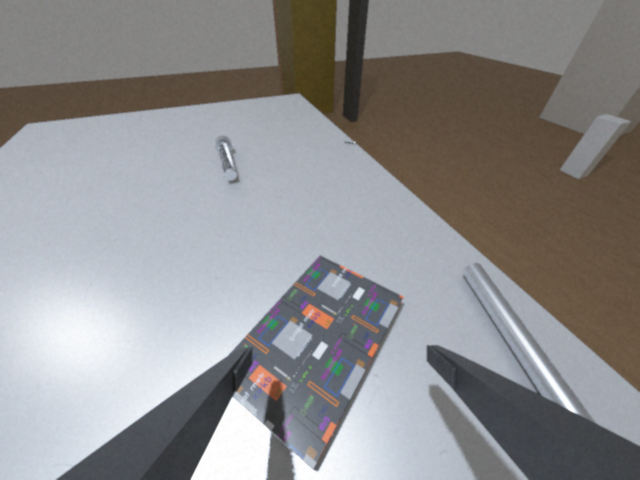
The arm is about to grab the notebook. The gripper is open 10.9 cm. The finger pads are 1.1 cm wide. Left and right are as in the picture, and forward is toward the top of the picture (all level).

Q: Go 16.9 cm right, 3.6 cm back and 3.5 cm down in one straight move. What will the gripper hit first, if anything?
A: Nothing
